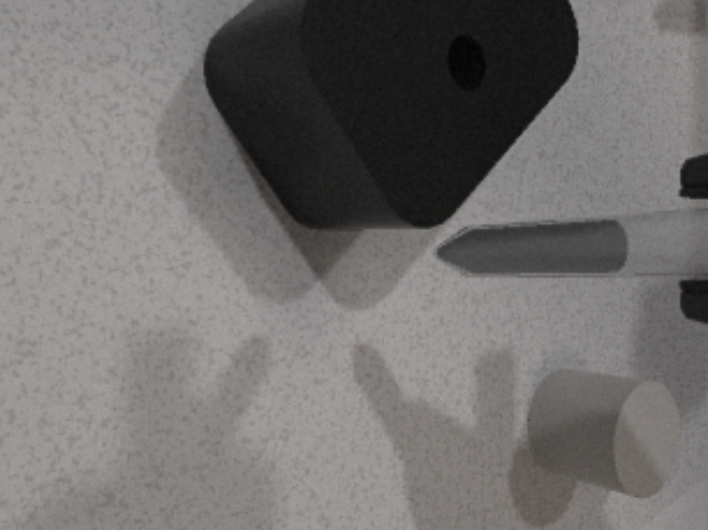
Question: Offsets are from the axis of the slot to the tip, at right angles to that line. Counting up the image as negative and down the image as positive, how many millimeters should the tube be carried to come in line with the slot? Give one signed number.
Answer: -36 mm
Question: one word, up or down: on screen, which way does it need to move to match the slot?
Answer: up
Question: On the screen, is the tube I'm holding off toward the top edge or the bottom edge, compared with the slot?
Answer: bottom
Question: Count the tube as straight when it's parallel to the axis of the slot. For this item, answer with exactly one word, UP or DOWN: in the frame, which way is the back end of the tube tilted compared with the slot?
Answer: UP
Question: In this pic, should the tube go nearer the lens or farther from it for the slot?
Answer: Farther
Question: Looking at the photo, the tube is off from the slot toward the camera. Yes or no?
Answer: Yes
